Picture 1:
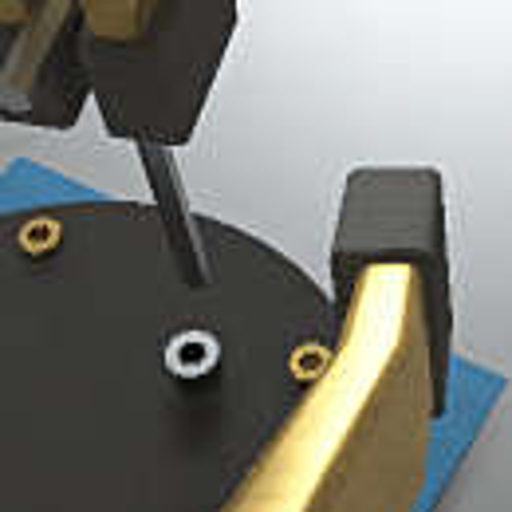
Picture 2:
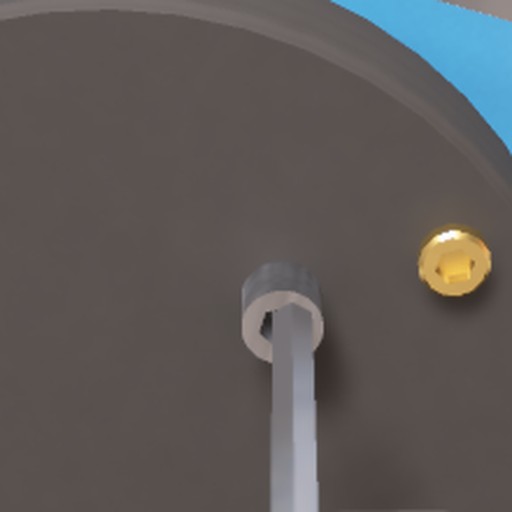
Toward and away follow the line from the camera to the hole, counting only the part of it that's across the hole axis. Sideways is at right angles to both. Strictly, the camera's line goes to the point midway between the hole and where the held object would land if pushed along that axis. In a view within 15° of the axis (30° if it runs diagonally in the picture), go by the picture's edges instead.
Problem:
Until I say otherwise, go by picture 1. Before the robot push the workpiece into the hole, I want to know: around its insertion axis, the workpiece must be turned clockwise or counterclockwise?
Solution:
Clockwise

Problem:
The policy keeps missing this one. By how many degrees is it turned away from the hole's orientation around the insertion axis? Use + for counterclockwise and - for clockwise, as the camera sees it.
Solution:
17°

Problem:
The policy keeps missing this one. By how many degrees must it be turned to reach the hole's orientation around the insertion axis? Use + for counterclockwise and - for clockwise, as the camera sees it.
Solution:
-17°

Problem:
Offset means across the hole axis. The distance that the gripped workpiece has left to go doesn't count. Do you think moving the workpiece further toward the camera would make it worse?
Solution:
No

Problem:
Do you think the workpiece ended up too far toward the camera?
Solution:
No

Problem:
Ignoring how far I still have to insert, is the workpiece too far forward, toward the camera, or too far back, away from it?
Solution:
It's too far back.

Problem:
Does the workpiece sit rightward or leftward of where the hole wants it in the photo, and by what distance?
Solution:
Rightward, 4.0 mm

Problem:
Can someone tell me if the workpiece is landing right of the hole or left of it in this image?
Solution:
It's landing right of it.

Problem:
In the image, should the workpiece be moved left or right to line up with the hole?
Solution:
Left
